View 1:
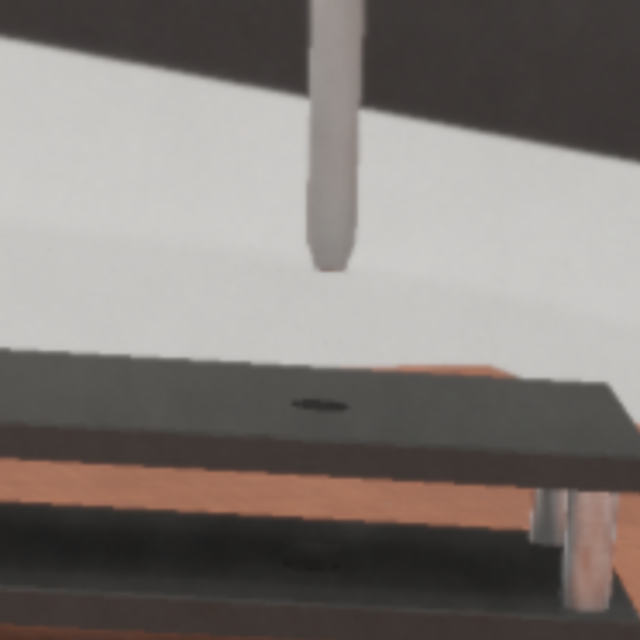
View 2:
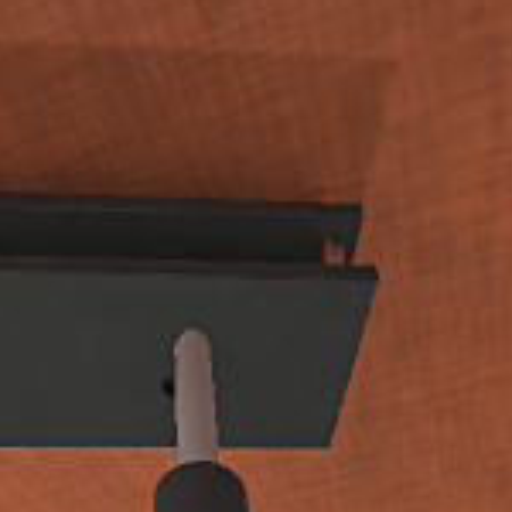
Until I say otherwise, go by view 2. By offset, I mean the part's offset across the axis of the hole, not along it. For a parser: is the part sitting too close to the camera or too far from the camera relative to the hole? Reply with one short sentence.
It is too close to the camera.

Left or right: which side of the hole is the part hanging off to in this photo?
right

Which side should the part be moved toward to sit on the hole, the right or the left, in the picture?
left

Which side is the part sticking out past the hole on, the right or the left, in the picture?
right

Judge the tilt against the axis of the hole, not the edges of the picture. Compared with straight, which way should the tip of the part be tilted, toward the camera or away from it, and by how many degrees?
Toward the camera, 13°

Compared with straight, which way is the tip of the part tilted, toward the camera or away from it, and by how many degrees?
Away from the camera, 13°
